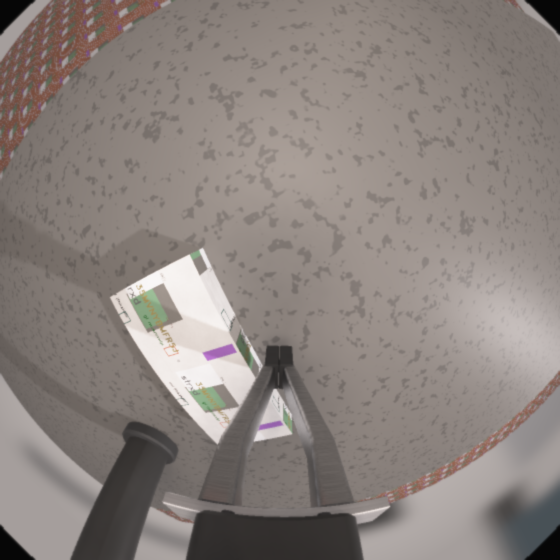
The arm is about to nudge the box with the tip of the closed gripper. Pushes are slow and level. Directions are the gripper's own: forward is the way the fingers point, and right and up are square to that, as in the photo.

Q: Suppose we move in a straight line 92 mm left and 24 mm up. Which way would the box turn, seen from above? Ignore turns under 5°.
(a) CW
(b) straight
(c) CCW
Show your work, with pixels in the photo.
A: The push goes from (279, 357) to (166, 325).
In the photo, it goes mostly left.
The center of mass is at (208, 370). Projected to the push's height, it's at (205, 376).
The push's line passes above the center of mass.
Pushing left, above the center of mass, turns it counterclockwise.
Answer: c
